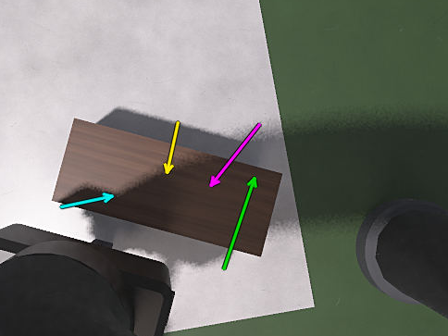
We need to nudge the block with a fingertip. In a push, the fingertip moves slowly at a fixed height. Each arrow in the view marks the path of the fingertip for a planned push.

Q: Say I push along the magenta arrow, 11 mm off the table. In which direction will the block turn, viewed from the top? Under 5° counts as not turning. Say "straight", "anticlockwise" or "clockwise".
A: clockwise
